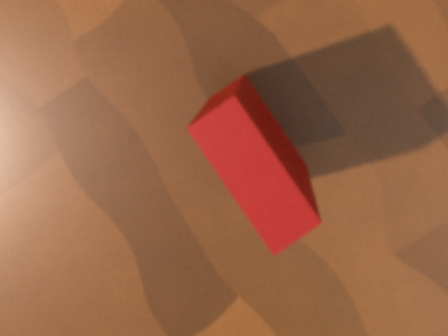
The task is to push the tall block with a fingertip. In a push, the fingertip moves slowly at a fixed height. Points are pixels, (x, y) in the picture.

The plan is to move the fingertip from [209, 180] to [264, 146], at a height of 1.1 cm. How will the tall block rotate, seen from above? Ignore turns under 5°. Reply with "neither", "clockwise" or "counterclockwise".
counterclockwise
